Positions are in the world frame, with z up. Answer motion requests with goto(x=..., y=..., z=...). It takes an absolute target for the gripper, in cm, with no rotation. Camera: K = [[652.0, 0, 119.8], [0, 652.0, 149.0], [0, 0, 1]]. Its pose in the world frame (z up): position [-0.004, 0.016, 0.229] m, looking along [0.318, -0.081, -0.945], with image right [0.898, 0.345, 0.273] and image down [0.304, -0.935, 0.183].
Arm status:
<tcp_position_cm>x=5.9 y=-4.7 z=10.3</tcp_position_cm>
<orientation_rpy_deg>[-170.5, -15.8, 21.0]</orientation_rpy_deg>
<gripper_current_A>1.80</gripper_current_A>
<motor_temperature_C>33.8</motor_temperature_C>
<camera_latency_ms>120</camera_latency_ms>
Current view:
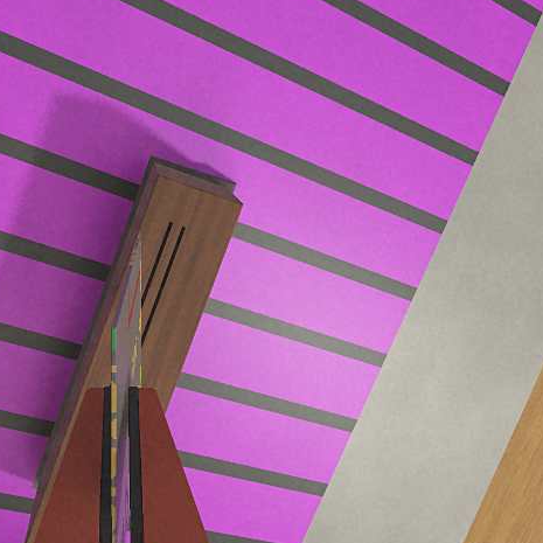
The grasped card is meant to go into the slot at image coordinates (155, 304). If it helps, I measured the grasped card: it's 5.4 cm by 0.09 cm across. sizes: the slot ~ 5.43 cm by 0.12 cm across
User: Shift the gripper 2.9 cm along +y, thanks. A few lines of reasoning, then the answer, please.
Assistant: Now at x=5.9 y=-4.7 z=10.3
Move by x=0.0 y=2.9 z=0.0
x: 5.9 + 0.0 = 5.9
y: -4.7 + 2.9 = -1.8
z: 10.3 + 0.0 = 10.3
Answer: goto(x=5.9, y=-1.8, z=10.3)

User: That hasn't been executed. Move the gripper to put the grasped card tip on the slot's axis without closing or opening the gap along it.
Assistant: goto(x=6.4, y=-4.5, z=10.5)
